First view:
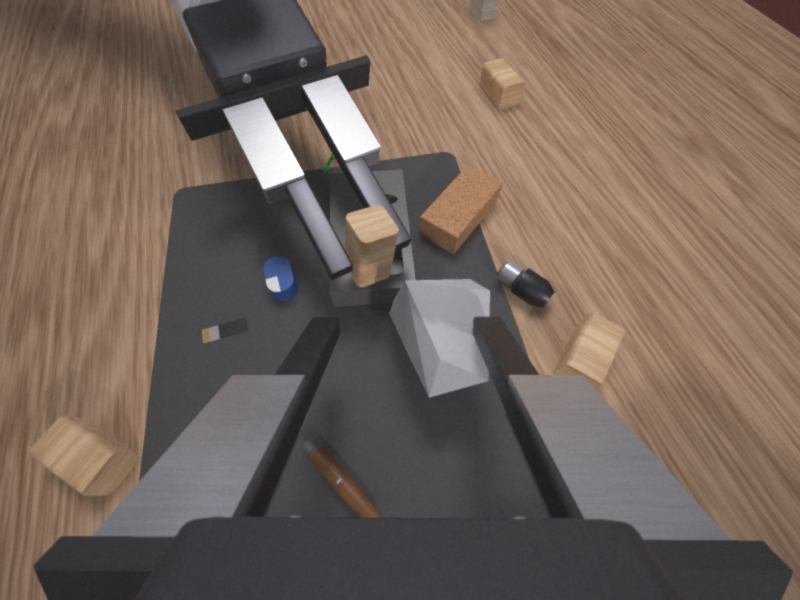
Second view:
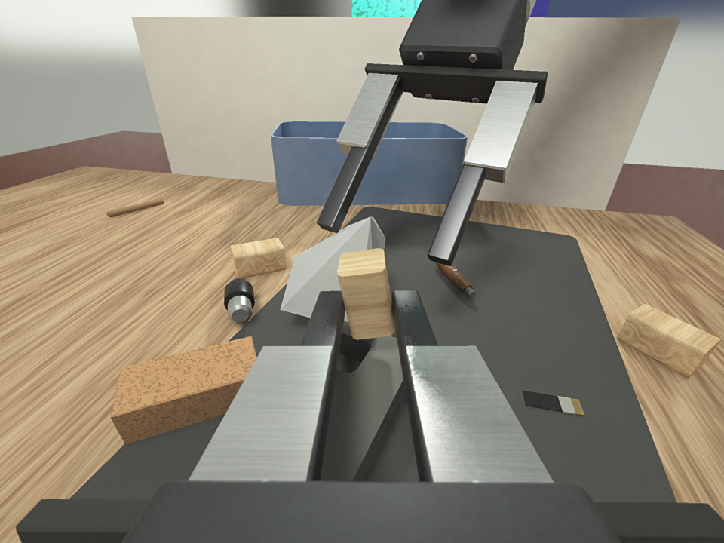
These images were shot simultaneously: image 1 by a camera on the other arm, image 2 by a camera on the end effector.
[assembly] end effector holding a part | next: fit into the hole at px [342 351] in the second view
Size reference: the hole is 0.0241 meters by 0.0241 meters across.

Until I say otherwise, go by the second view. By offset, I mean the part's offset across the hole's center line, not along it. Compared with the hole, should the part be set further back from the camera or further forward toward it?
Further forward

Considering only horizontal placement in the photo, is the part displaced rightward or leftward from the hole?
It's displaced rightward.

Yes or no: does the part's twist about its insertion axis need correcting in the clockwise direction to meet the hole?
Yes

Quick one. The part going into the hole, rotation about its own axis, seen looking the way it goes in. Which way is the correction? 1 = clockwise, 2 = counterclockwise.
1

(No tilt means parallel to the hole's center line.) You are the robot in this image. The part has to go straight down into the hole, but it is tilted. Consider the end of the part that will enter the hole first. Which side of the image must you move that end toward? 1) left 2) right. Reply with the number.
1

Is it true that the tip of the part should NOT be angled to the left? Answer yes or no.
no
